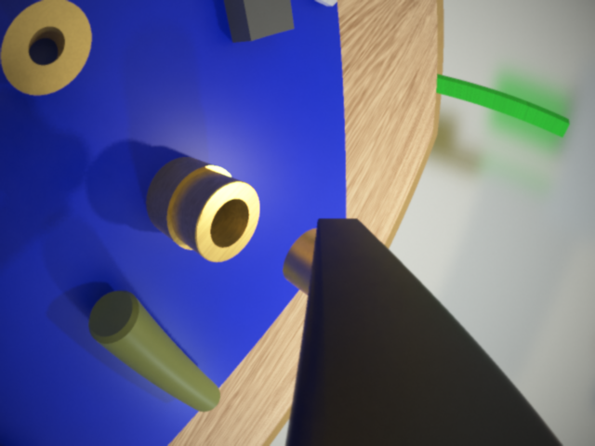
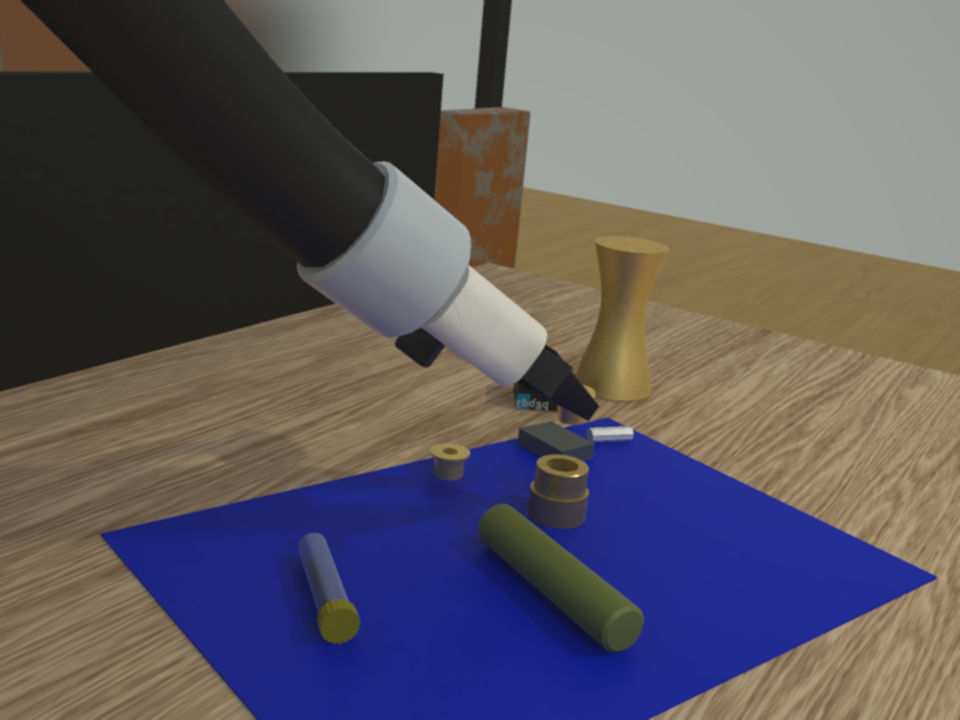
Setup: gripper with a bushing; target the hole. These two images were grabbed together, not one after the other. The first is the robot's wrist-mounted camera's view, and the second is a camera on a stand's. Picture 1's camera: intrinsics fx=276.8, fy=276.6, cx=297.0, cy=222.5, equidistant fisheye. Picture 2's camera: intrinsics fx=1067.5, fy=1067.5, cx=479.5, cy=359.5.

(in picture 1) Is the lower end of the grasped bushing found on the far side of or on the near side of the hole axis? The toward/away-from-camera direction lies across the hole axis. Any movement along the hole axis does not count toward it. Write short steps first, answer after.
Picture 1: leading end at [304, 255], hole at [230, 223]
Picture 2: leading end at [573, 417], hole at [562, 465]
Let g be the gap along the axis, d the offset away from picture 1's camera, and s the offset downward in picture 1
s ≈ -2.0 mm
In picture 1 it looks 25.9 mm out along the axis: 0.76 g + 0.65 d + 0.01 s = 25.9
In picture 2 it looks 3.2 mm across the axis (right is positive): 0.96 d - 0.29 s = 3.2
Solving: g = 31.8 mm, d = 2.7 mm
=> Far side
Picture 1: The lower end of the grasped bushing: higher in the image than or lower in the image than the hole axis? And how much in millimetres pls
Higher, 2.0 mm
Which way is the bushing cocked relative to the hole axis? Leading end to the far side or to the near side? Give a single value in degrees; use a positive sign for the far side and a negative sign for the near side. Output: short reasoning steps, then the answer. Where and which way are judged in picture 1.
Leading end at [304, 255]
10 mm back along its center line: [328, 271]
If it were straight, that would be at [331, 268]
The difference has a component of 0.9 px to the near side
At about 0.98 px/mm, that's 0.9 / 0.98 = 0.9 mm
Its tail end leans asin(0.9 / 10) = 5° that way, so its leading end points to the far side
=> 5
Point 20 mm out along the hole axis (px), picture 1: [270, 244]
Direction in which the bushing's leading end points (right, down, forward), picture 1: [-0.71, -0.43, 0.56]
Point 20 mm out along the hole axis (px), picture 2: [566, 435]
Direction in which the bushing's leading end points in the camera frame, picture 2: [0.05, 0.92, 0.38]
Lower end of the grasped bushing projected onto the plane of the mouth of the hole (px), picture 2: [567, 465]
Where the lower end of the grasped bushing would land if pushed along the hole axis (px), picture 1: [237, 221]
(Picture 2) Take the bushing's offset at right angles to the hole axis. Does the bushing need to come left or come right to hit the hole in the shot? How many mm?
Left, 3.2 mm
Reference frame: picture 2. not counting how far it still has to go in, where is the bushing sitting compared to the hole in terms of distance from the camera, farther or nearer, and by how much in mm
farther, 1.1 mm
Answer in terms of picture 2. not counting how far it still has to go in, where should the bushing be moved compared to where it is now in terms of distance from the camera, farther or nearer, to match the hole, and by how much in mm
nearer, 1.1 mm
